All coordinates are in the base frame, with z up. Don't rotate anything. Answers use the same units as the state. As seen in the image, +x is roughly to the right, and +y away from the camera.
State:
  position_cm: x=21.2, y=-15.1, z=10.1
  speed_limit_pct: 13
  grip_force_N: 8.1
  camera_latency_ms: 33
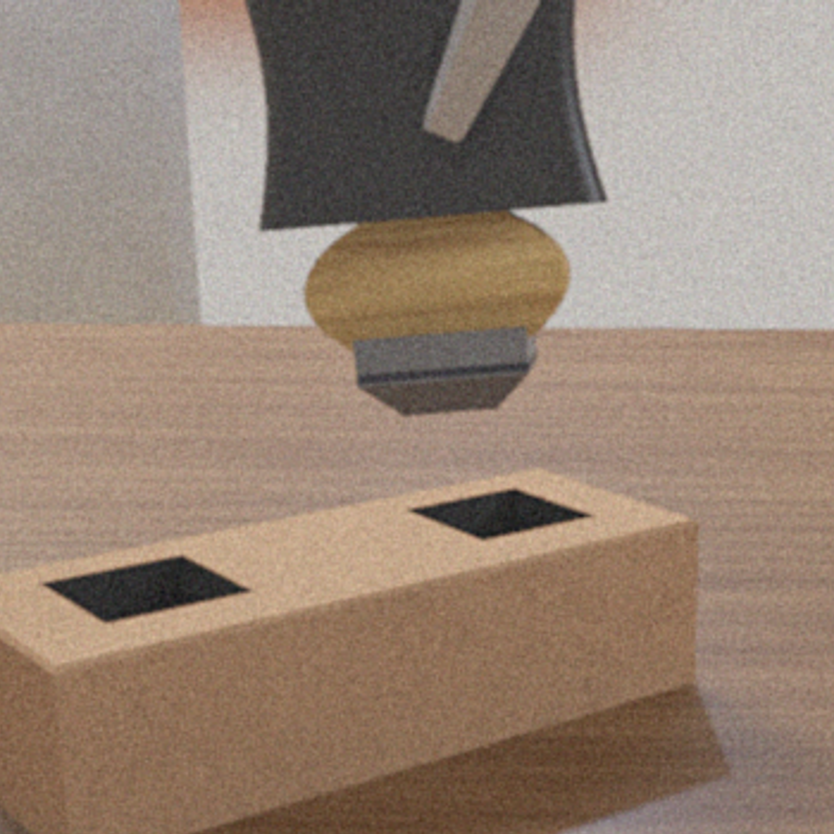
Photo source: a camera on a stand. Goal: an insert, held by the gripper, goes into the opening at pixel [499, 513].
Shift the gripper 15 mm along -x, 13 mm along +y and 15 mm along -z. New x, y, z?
x=19.7, y=-13.8, z=8.6
